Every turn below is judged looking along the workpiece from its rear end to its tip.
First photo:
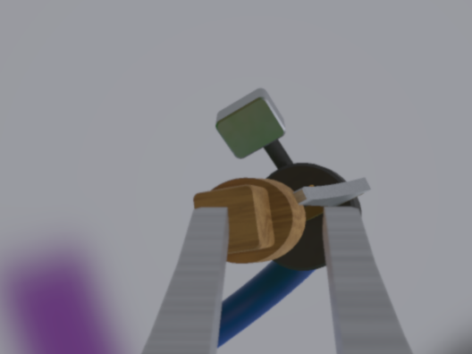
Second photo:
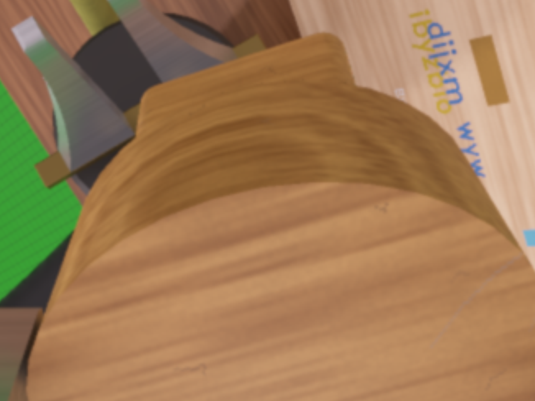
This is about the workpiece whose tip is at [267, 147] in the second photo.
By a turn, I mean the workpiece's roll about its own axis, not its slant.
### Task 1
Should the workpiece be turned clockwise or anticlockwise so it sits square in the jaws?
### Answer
Clockwise
